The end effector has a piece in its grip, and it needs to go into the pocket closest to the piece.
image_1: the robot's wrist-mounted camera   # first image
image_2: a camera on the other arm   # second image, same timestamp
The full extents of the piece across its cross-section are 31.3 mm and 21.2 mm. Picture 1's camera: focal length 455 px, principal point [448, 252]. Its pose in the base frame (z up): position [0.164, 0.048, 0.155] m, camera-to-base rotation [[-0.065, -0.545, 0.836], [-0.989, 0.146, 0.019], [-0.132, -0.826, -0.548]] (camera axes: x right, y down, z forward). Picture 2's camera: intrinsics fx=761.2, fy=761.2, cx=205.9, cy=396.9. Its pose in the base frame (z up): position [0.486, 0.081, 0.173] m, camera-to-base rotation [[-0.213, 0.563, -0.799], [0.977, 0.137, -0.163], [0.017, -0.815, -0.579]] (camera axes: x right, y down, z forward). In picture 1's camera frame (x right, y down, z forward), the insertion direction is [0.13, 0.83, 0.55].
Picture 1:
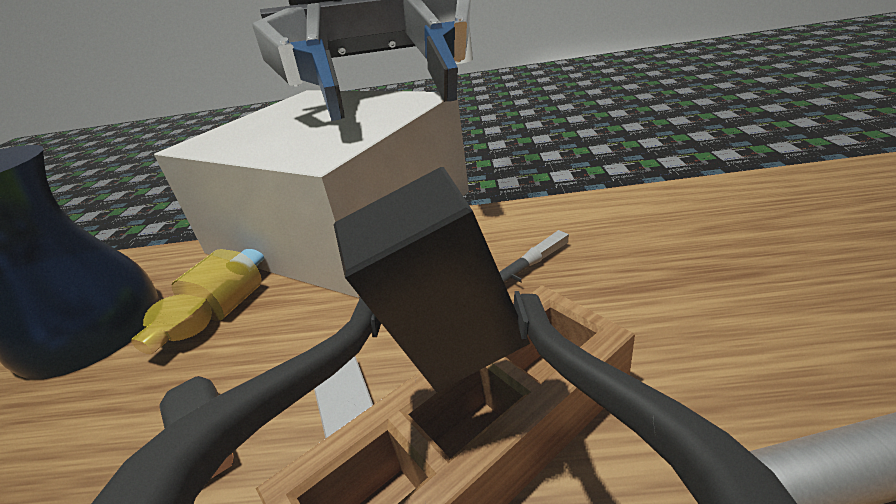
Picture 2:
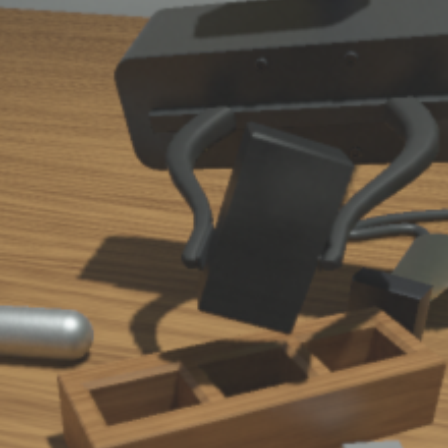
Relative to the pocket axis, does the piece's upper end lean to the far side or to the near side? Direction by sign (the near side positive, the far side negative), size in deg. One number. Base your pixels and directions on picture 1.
10
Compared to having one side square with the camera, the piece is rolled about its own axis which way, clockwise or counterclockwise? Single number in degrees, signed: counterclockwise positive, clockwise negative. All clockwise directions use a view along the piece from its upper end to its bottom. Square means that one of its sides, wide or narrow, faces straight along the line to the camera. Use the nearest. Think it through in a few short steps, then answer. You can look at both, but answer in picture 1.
Across its bottom, its midline runs from [430, 364] to [513, 321]
Square to the camera, that would run from [431, 367] to [511, 319]
So it's rolled about 5° clockwise
So: -5
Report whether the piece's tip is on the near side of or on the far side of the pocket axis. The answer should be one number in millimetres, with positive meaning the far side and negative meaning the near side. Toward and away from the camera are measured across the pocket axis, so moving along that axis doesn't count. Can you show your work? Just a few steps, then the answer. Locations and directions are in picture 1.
Picture 1: bottom at [472, 343], pocket at [464, 401]
Picture 2: bottom at [241, 311], pocket at [255, 367]
Let g be the gap along the axis, d the offset away from picture 1's camera, and s the offset to the right in picture 1
s ≈ 5.2 mm
In picture 1 it looks 16.7 mm out along the axis: 0.62 g + 0.78 d - 0.02 s = 16.7
In picture 2 it looks 17.9 mm out along the axis: 0.84 g - 0.54 d + 0.06 s = 17.9
Solving: g = 23.0 mm, d = 3.2 mm
So: 3.2
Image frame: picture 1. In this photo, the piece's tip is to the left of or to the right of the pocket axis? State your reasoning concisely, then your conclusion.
Bottom at [472, 343], pocket at [464, 401]
Gap along the axis ≈ 23.0 mm
Pushed straight in, it lands at [478, 391]
Its miss has a component of 15.4 px right
Scale that way ≈ 2.95 px/mm
Offset = 15.4 / 2.95 = 5.2 mm
So: right
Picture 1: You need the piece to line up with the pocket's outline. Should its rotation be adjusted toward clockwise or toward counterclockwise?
It should be adjusted toward counterclockwise.
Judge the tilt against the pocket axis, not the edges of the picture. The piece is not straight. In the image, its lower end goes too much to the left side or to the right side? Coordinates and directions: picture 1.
right
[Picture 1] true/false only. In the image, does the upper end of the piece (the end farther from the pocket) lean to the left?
true
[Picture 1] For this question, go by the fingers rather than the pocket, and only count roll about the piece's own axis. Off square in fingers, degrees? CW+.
-20°
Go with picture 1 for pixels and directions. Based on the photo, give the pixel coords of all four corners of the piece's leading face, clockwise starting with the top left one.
[422, 342], [501, 301], [526, 344], [439, 389]
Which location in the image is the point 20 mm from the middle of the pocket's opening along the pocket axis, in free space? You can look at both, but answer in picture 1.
[457, 359]
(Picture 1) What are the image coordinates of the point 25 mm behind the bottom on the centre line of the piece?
[443, 295]
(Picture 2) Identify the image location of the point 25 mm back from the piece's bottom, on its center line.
[266, 240]
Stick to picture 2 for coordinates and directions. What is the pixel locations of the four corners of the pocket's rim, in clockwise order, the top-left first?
[199, 360], [281, 342], [311, 373], [226, 394]
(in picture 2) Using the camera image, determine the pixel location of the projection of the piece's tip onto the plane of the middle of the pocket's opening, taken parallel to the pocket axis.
[239, 370]
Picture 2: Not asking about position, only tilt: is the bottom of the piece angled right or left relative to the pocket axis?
left
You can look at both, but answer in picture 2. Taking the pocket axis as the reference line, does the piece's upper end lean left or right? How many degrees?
15° right
